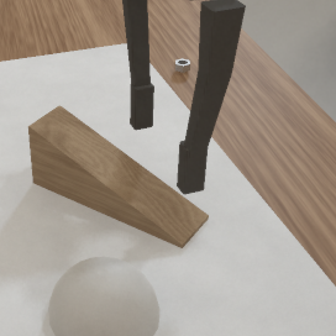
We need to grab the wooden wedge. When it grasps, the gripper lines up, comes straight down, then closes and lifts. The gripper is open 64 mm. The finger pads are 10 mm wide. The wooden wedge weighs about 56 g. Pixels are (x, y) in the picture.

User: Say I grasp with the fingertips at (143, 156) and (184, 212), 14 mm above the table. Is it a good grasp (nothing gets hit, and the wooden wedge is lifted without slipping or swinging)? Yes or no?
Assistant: No
